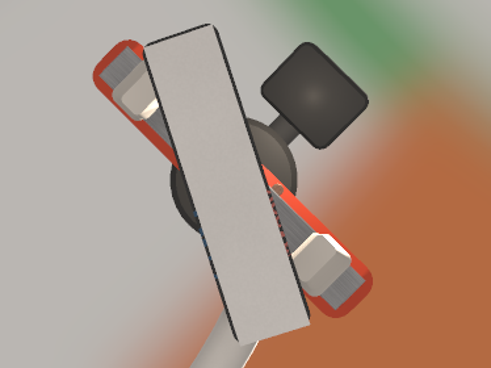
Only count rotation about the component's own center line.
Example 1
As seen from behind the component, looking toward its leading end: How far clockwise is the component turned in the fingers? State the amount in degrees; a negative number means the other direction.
-27
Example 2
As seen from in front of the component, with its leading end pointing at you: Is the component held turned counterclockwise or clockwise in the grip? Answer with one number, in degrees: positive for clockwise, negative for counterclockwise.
27
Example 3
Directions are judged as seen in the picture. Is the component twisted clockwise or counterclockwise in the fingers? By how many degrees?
Clockwise, 27 degrees
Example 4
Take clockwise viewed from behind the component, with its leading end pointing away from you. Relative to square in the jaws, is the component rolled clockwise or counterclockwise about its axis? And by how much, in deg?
Counterclockwise, 27 degrees
